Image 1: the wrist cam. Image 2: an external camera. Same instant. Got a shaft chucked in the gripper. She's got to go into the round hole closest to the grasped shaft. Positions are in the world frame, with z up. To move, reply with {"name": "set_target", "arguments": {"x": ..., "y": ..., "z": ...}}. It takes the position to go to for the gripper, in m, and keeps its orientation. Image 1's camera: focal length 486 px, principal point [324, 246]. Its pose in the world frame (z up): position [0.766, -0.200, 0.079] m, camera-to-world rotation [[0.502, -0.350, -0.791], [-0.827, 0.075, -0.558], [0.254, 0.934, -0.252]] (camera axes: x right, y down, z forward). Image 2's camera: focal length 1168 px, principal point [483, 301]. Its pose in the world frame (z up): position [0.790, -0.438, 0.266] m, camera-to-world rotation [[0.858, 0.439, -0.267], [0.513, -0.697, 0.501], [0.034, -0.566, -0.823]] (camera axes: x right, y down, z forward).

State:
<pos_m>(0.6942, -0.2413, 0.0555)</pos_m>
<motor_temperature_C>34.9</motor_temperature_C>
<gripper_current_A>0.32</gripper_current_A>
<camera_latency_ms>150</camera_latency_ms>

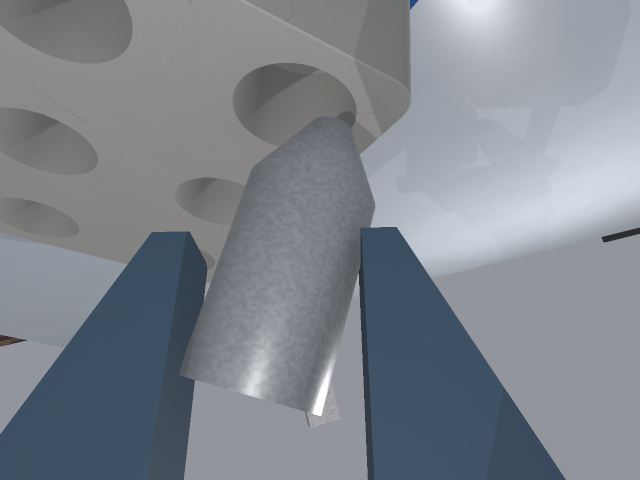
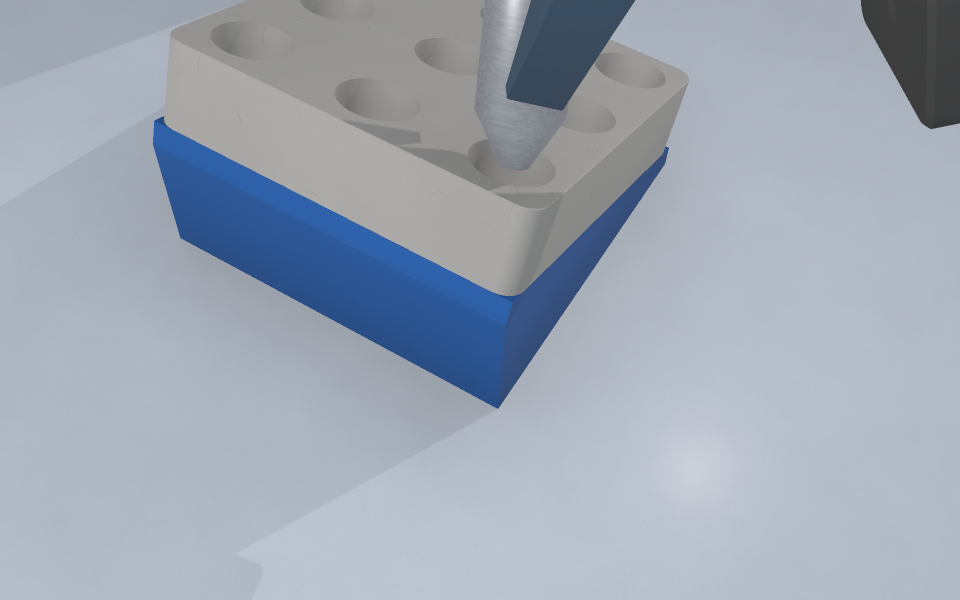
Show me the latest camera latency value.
150 ms

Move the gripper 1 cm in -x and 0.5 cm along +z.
{"name": "set_target", "arguments": {"x": 0.6842, "y": -0.2413, "z": 0.0605}}

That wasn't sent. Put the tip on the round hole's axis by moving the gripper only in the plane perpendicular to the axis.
{"name": "set_target", "arguments": {"x": 0.6908, "y": -0.2349, "z": 0.0530}}
